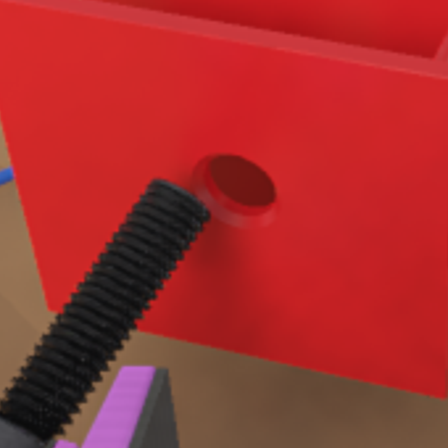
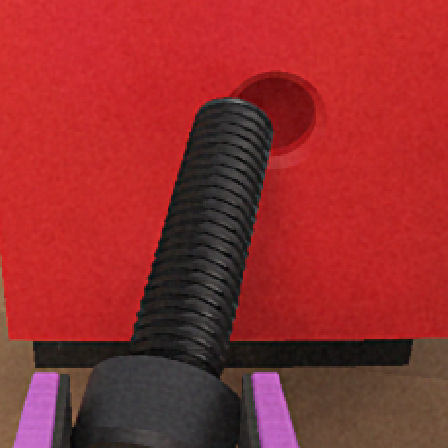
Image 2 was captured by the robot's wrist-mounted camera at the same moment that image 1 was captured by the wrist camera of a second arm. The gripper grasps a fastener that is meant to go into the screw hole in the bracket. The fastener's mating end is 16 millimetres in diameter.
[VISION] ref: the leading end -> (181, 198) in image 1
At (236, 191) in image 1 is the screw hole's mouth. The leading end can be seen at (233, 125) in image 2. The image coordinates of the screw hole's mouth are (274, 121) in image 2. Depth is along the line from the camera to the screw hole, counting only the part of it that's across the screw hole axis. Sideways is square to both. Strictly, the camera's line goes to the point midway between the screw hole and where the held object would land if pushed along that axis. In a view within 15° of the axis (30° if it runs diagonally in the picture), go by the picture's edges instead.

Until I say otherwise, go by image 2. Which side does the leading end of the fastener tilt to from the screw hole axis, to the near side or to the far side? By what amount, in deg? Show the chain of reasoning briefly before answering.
Leading end at (233, 125)
50 mm back along its center line: (178, 346)
If it were straight, that would be at (257, 261)
The difference has a component of 84.6 px to the far side
At about 5.42 px/mm, that's 84.6 / 5.42 = 15.6 mm
Its rear end leans asin(15.6 / 50) = 18° that way, so its leading end points to the near side
So: 18 degrees to the near side
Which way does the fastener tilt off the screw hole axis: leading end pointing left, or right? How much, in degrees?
18 degrees right
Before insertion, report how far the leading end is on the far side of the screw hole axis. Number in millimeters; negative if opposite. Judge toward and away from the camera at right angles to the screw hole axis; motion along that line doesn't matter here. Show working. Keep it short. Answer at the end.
Image 2: leading end at (233, 125), screw hole at (274, 121)
Image 1: leading end at (181, 198), screw hole at (236, 191)
Let g be the gap along the axis, d the offset away from image 2's camera, and s the offset to the right in image 2
s ≈ -7.9 mm
In image 2 it looks -1.3 mm out along the axis: 0.41 g + 0.91 d + 0.04 s = -1.3
In image 1 it looks 7.5 mm out along the axis: 0.72 g + 0.5 d - 0.47 s = 7.5
Solving: g = 8.7 mm, d = -5.0 mm
So: -5.0
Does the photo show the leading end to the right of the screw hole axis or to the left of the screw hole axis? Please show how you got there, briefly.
Leading end at (233, 125), screw hole at (274, 121)
Gap along the axis ≈ 8.5 mm
Pushed straight in, it lands at (230, 108)
Its miss has a component of 39.6 px left
Scale that way ≈ 5.0 px/mm
Offset = 39.6 / 5.0 = 7.9 mm
So: left
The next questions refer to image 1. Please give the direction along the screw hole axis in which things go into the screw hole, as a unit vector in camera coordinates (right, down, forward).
[0.25, -0.60, 0.75]
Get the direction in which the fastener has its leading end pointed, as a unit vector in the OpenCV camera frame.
[0.46, -0.79, 0.40]
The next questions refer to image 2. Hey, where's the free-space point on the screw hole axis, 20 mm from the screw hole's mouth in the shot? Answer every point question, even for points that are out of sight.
(286, 164)
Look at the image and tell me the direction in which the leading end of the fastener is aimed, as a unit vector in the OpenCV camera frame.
[0.22, -0.77, 0.59]
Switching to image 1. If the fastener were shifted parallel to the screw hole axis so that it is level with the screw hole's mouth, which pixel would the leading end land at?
(198, 174)
